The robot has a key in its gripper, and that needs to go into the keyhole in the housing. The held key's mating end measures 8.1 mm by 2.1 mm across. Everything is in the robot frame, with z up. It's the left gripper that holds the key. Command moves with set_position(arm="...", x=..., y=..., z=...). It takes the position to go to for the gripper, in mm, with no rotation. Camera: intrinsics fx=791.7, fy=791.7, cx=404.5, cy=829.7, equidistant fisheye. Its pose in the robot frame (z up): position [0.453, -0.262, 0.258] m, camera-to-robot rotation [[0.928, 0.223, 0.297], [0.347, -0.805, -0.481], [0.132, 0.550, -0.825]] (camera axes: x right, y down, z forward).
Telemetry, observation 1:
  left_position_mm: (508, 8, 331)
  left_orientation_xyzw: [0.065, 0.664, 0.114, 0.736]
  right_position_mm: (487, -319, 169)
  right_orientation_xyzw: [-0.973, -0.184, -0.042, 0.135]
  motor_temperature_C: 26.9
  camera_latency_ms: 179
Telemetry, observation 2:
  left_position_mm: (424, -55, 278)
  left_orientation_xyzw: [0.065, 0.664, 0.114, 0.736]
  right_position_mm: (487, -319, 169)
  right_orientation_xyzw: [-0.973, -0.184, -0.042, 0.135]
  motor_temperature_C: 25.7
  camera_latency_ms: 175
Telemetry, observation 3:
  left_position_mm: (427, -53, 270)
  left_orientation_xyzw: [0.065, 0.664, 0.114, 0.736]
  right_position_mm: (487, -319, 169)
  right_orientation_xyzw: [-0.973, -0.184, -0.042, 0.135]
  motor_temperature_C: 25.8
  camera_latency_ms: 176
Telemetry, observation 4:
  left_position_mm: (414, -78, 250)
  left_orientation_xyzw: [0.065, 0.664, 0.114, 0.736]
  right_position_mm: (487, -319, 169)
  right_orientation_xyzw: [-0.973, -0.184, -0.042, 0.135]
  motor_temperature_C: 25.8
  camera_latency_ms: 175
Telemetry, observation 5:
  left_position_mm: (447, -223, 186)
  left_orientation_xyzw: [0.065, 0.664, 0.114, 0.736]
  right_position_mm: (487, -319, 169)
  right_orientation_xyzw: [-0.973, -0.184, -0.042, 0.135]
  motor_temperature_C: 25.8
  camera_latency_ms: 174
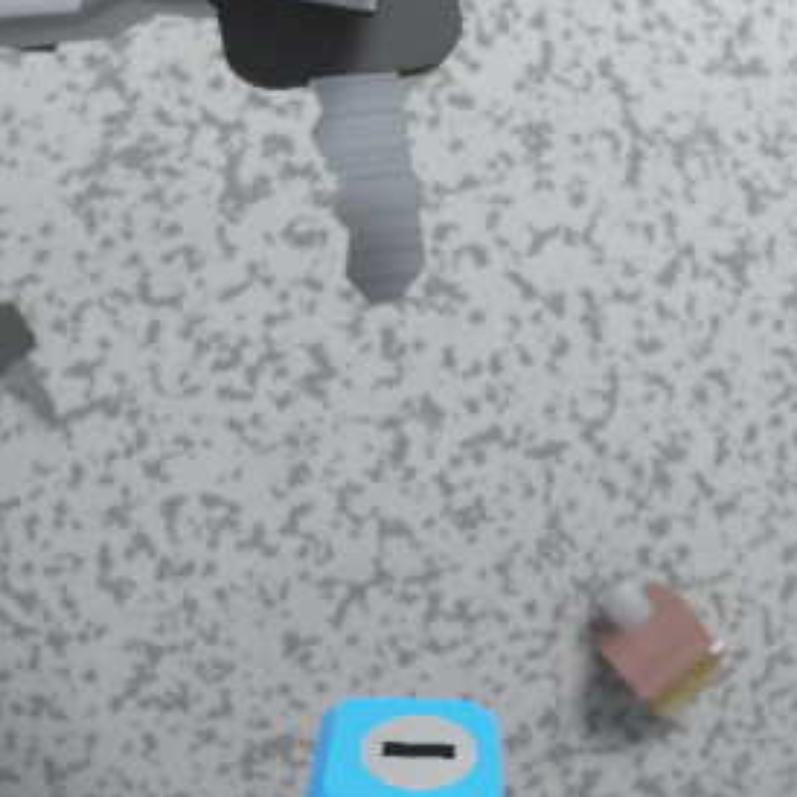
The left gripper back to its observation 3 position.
set_position(arm="left", x=427, y=-53, z=270)
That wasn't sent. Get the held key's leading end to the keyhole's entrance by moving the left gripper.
set_position(arm="left", x=469, y=-269, z=177)
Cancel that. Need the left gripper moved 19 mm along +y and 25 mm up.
set_position(arm="left", x=447, y=-204, z=211)
